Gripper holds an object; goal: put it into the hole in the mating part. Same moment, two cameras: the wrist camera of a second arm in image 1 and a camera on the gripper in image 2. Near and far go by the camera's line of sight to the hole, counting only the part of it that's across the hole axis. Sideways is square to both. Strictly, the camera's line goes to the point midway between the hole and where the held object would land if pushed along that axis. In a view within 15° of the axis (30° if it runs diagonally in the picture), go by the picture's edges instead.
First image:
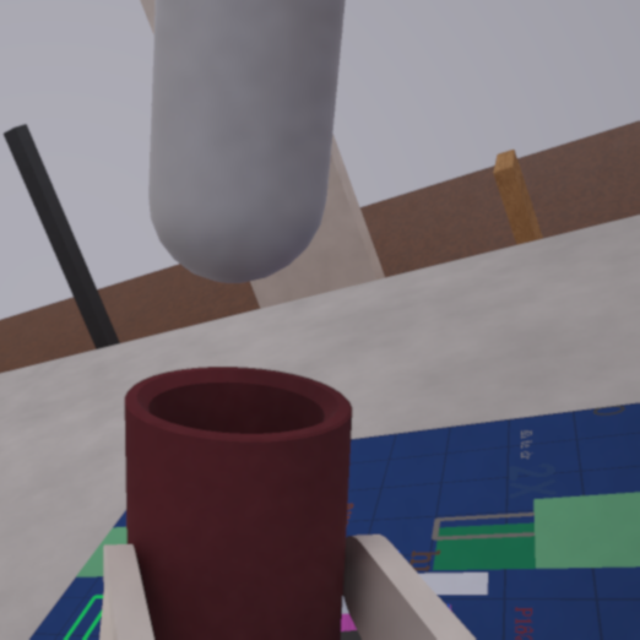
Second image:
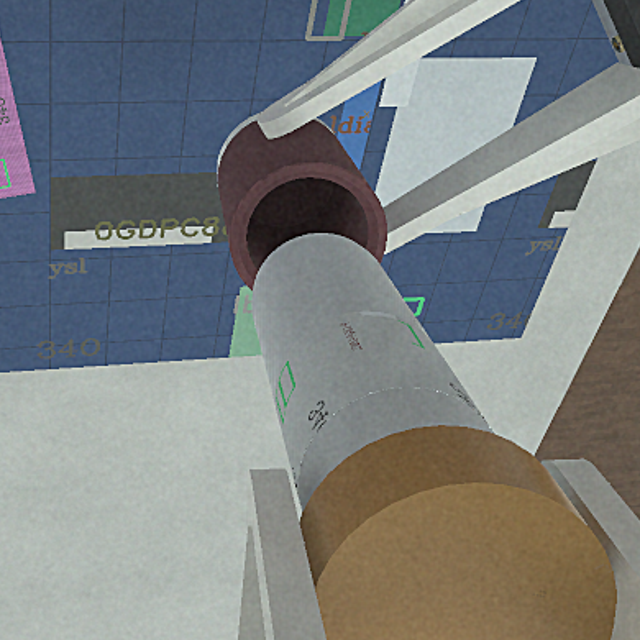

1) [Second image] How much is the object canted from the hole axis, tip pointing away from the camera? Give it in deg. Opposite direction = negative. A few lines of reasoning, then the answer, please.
Tip at (310, 279)
50 mm back along its center line: (356, 381)
If it were straight, that would be at (354, 395)
The difference has a component of 11.8 px toward the camera
At about 5.21 px/mm, that's 11.8 / 5.21 = 2.3 mm
Its rear end leans asin(2.3 / 50) = 3° that way, so its tip points away from the camera
Answer: 3

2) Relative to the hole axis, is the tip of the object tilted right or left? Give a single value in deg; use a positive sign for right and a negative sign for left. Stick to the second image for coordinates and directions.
-1

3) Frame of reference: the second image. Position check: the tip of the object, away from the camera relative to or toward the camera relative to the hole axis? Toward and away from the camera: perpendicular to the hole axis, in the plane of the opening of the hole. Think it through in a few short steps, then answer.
The second image: tip at (310, 279), hole at (308, 238)
The first image: tip at (229, 279), hole at (234, 397)
Let g be the gap along the axis, d the offset away from the second image's camera, and s the offset to the right in the second image
s ≈ -2.9 mm
In the second image it looks 8.2 mm out along the axis: 0.38 g + 0.92 d + 0.02 s = 8.2
In the first image it looks 19.7 mm out along the axis: 0.95 g - 0.04 d - 0.32 s = 19.7
Solving: g = 19.8 mm, d = 0.8 mm
Answer: Away
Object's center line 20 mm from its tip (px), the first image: (237, 159)
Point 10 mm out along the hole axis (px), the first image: (235, 340)
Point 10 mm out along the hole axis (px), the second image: (315, 254)
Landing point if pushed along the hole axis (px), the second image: (298, 246)
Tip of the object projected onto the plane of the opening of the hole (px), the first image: (228, 391)

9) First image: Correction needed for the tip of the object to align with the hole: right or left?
Right

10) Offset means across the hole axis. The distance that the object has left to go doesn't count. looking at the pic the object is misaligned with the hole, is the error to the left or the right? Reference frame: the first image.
to the left
